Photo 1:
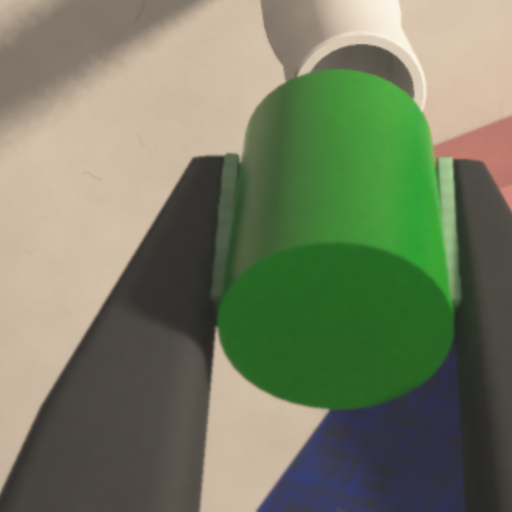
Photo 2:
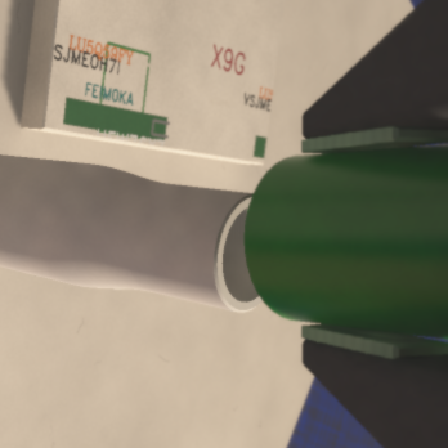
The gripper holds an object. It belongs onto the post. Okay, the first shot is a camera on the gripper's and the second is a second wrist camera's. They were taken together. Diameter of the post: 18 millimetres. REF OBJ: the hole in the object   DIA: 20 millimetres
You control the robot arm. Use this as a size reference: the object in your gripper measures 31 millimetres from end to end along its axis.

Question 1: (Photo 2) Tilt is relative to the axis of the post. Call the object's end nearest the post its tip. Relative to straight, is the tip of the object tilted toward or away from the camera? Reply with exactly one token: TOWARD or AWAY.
AWAY

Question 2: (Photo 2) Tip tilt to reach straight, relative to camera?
10° toward the camera.

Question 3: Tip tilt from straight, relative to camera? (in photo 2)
10° away from the camera.

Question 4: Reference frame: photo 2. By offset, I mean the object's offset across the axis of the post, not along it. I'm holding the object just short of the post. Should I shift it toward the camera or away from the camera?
I should shift it away from the camera.

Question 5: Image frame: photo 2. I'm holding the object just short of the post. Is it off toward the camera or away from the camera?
It's off toward the camera.

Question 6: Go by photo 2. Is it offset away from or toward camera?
Toward

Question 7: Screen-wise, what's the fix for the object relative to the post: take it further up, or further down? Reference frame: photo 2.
Take it further down on the screen.

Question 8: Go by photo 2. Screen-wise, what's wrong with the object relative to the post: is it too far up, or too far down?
It's too far up on the screen.

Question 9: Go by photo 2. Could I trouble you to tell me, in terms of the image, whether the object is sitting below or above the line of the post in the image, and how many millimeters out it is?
Above, 3.4 mm

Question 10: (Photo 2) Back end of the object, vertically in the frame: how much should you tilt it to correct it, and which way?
6°, down
